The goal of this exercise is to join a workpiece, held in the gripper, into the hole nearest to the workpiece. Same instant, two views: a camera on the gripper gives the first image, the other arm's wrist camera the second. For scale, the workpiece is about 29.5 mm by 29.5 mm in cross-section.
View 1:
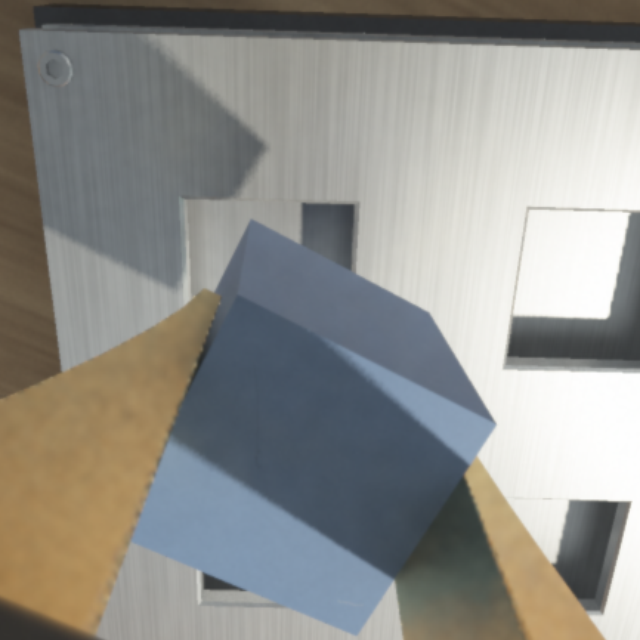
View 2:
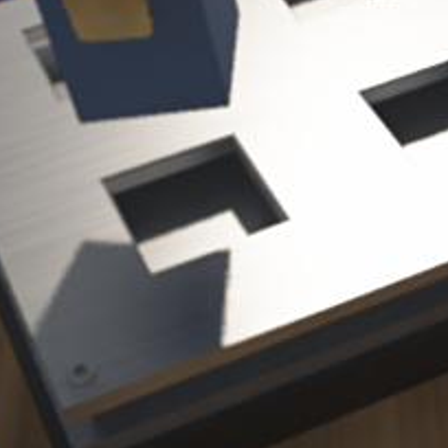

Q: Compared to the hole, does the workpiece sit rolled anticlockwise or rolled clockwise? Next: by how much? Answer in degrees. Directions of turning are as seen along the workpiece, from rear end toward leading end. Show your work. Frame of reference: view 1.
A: Across its leading end, its midline runs from (206,308) to (380,394)
Matched to the hole, that would run from (196,351) to (392,354)
So it's rolled about 26° clockwise
So: 26° clockwise
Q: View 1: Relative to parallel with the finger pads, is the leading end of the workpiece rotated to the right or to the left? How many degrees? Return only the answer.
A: 2° left
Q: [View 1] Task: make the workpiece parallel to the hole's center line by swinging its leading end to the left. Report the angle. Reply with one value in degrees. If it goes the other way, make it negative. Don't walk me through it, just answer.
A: -2
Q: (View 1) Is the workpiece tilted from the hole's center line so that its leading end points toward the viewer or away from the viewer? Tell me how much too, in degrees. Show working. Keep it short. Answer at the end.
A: If it were straight, the workpiece would be seen about 24° from end-on
It's seen about 18° from end-on
Its rear end leans 24 - 18 = 6° toward the viewer, so its leading end points away from the viewer
So: 6° away
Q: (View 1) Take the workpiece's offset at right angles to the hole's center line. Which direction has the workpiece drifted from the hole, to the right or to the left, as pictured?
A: It has drifted to the right.
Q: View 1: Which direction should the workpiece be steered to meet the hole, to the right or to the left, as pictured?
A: It should be steered to the left.
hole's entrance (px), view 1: (269,285)
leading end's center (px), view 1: (295,352)
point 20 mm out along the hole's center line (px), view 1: (263,326)
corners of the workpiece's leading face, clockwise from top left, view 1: (250,218), (429,312), (334,471), (164,392)
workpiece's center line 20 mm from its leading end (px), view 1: (298,402)
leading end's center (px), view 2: (162,67)
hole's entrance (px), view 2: (194,199)
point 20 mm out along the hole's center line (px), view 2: (182,127)
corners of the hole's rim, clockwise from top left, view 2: (103,179), (232,134), (289,219), (151,270)
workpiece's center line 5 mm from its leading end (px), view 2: (156,47)
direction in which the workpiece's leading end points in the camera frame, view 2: [0.17, 0.74, 0.66]
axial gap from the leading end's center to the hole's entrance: 31.7 mm
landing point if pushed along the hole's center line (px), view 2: (182,184)
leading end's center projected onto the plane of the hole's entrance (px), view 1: (298,282)
